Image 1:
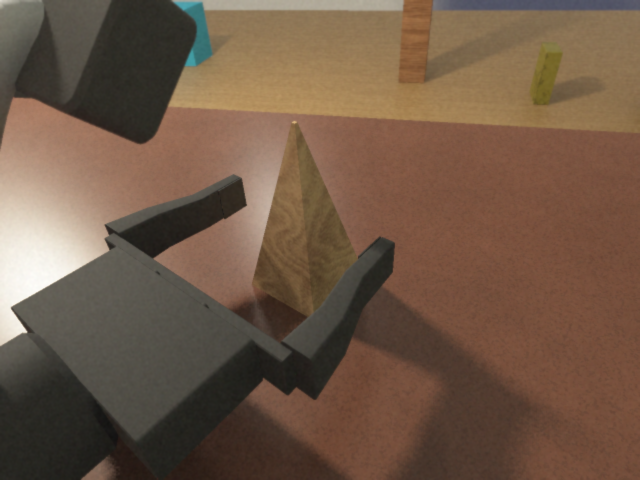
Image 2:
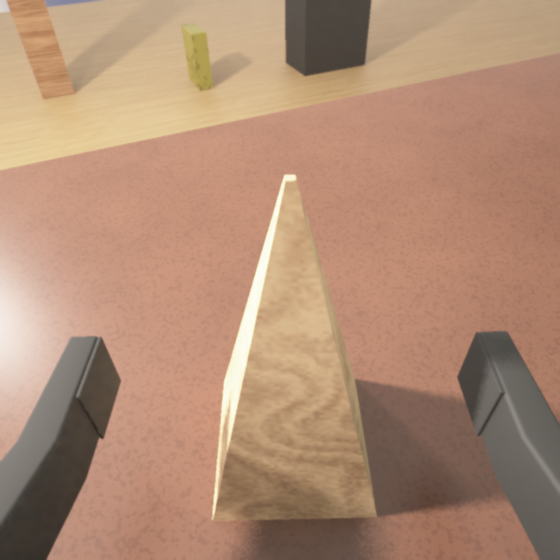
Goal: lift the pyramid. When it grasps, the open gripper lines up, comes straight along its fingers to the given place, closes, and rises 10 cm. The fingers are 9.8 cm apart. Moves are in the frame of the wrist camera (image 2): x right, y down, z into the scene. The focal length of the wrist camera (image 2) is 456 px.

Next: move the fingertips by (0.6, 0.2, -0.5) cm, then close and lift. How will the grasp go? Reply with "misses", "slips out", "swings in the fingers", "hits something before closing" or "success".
success

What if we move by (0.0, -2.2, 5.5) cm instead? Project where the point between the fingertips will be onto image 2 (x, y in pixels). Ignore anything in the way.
(285, 279)

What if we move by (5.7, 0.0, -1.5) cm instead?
(521, 367)

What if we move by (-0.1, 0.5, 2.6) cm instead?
(283, 359)

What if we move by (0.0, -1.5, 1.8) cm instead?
(286, 300)
